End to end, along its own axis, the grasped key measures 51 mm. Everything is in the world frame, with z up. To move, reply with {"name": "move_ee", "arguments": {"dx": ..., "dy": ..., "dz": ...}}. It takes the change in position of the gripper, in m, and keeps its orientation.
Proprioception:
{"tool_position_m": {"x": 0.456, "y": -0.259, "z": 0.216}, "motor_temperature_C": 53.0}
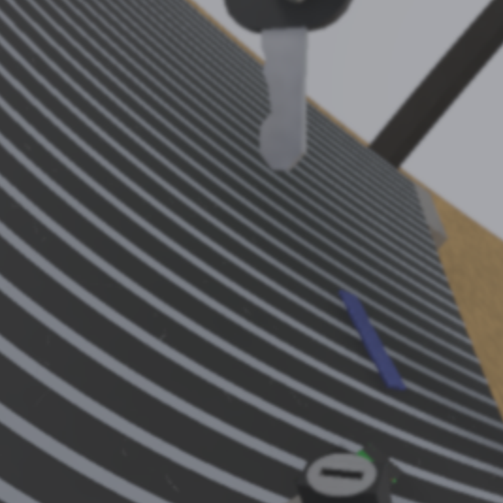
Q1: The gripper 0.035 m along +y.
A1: {"name": "move_ee", "arguments": {"dx": 0.000, "dy": 0.035, "dz": 0.000}}
